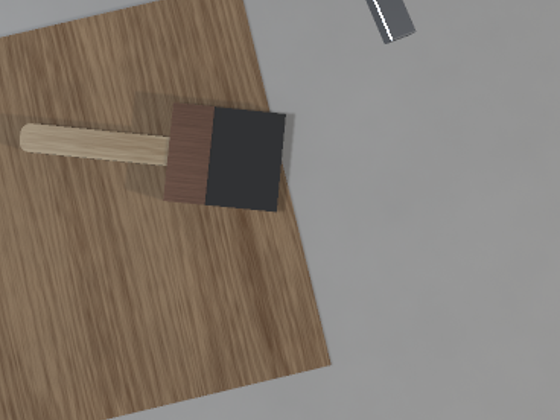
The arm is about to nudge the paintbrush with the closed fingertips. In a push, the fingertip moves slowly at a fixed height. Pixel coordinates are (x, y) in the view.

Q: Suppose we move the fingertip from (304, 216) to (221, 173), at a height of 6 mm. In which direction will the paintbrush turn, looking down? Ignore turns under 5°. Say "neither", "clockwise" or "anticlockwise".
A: neither
